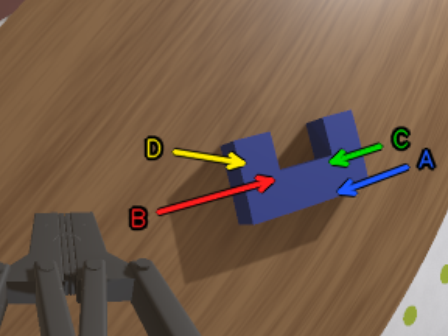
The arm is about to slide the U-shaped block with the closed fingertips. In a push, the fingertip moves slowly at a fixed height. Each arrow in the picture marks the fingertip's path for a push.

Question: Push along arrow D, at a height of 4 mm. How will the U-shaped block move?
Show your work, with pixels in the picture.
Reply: The push goes from [175, 151] to [242, 162].
In the picture, it goes mostly right.
The center of mass is at [300, 171]. Projected to the push's height, it's at [295, 172].
The push's line passes through the center of mass.
Pushing right, through the center of mass, slides it with almost no turn.
Answer: It slides along with almost no turn.
